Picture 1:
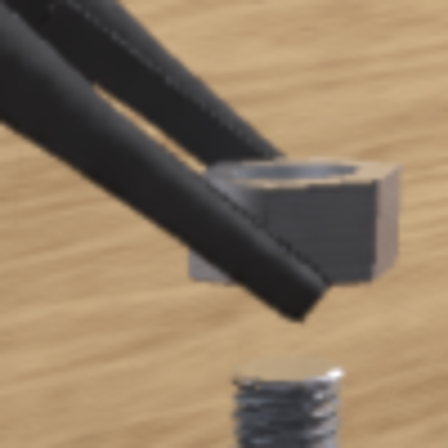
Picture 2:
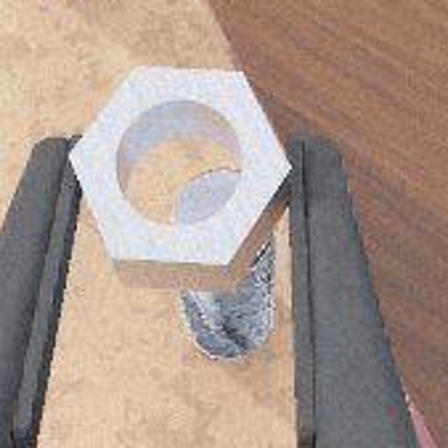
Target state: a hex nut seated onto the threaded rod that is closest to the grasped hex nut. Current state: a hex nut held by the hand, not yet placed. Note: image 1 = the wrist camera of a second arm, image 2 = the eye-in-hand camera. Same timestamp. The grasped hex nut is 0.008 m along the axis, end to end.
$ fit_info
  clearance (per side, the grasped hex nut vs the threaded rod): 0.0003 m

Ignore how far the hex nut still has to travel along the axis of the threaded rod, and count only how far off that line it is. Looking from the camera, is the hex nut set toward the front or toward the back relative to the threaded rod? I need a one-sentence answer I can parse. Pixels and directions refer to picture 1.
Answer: It is set toward the back.
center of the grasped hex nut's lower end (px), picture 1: (292, 273)
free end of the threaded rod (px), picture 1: (286, 367)
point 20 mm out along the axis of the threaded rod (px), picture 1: (293, 128)
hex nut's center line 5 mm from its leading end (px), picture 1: (294, 214)
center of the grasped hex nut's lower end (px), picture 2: (186, 195)
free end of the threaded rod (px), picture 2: (222, 219)
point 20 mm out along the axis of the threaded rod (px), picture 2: (218, 140)
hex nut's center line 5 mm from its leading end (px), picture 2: (182, 175)
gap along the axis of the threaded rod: 0.0075 m
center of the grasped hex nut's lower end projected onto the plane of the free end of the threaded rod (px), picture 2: (189, 222)
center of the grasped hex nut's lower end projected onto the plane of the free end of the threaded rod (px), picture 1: (290, 359)
